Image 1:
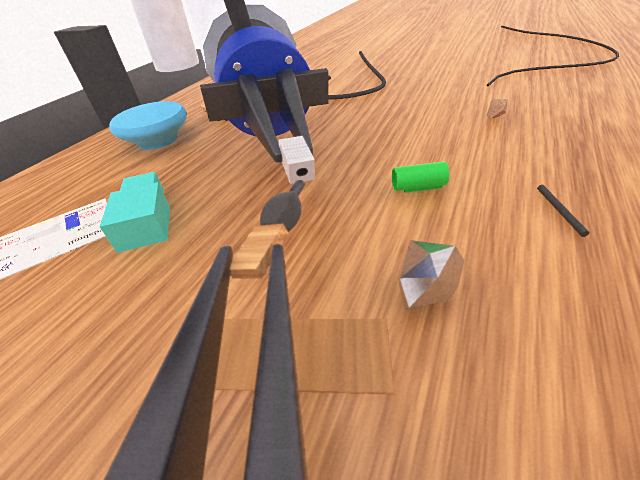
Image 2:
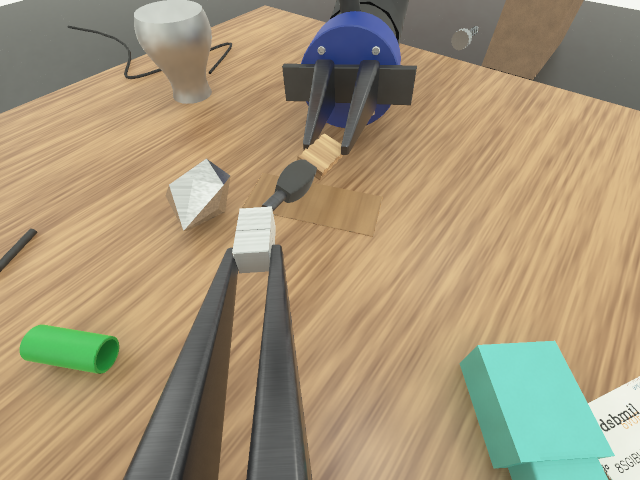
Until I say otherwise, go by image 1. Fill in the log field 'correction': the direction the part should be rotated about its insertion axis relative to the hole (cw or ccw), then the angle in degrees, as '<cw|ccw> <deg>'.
cw 21
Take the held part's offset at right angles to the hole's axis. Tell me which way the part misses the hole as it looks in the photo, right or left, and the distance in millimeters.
Left, 3 millimeters
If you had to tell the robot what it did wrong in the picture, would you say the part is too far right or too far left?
I'd say it's too far left.
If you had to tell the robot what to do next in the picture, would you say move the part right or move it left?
I'd say move it right.
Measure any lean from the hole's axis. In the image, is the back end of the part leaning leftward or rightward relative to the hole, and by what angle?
Leftward, 33°
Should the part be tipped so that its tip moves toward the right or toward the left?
Its tip should move toward the left.
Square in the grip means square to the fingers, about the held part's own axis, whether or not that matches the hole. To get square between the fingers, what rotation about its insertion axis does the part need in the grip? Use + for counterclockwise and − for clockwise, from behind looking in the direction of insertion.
-21°
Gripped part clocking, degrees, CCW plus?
+21°
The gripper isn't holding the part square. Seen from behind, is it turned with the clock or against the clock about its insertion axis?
It's turned against the clock.
